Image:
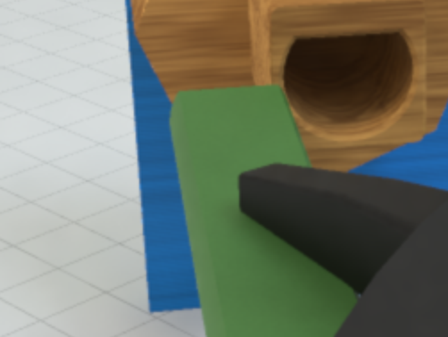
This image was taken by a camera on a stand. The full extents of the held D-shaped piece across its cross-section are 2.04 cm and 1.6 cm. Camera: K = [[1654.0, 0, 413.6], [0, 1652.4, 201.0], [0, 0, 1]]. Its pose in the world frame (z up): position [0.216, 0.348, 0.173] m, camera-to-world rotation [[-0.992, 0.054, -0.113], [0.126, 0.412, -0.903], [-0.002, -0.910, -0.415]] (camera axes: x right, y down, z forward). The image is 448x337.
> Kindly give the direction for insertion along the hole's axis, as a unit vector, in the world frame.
[0.07, -1.00, 0.00]
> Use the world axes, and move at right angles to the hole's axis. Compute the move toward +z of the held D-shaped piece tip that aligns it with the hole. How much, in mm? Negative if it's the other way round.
4.9
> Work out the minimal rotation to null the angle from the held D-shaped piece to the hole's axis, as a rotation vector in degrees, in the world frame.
[-1, 0, 0]
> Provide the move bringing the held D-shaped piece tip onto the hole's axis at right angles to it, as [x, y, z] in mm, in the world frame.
[-21.1, -1.4, 4.9]
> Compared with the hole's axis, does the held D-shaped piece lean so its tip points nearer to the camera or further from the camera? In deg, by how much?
1 degree further
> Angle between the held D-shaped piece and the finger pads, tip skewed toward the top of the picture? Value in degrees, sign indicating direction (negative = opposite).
-1
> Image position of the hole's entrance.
(349, 75)
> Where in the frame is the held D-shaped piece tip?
(230, 120)
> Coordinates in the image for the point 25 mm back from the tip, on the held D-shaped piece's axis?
(245, 175)
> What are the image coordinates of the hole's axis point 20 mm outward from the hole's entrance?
(368, 117)
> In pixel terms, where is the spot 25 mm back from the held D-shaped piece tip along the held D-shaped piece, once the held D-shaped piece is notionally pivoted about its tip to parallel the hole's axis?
(245, 178)
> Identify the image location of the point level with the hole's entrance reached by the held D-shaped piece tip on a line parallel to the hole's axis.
(228, 110)
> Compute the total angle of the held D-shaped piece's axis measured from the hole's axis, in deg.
1
